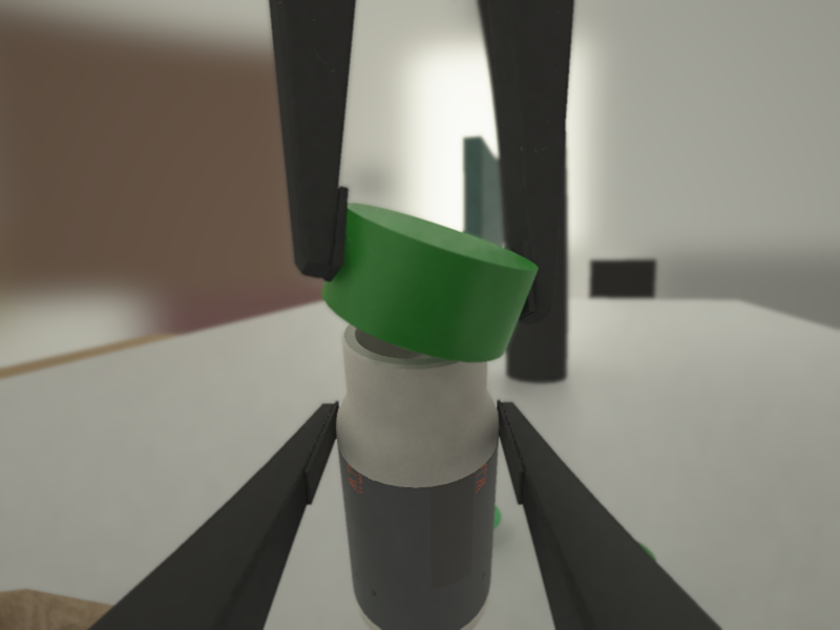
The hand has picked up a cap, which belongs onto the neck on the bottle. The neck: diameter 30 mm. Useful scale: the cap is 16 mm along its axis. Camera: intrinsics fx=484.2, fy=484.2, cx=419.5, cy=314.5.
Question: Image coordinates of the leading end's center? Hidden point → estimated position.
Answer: (414, 318)

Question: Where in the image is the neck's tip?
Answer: (415, 329)

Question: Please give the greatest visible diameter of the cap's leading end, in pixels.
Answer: 191 px

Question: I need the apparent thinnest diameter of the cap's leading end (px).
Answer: 55 px

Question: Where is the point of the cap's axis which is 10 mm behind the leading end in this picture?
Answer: (431, 267)

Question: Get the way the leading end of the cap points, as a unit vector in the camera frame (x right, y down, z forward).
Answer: [-0.31, 0.91, 0.27]

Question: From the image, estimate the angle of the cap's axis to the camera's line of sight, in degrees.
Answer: 73 deg

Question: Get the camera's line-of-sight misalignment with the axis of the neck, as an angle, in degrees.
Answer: 64 deg

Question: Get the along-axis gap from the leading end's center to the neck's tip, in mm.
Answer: 6.1 mm

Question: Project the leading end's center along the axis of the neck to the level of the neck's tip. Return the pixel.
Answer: (415, 347)

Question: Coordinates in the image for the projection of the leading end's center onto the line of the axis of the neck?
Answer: (414, 302)

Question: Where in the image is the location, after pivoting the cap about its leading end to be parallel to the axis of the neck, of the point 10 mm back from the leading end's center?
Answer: (413, 266)

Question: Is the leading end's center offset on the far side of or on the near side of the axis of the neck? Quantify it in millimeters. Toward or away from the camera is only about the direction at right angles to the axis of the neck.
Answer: Near side, 7.9 mm

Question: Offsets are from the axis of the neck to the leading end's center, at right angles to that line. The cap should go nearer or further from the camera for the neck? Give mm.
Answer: Further, 7.9 mm.

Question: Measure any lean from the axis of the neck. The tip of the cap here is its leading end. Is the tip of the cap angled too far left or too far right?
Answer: Too far left

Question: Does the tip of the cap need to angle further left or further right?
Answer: Further right

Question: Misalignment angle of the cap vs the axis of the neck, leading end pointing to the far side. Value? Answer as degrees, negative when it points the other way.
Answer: -7

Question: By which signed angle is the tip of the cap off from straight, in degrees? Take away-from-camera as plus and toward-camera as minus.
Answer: -7°
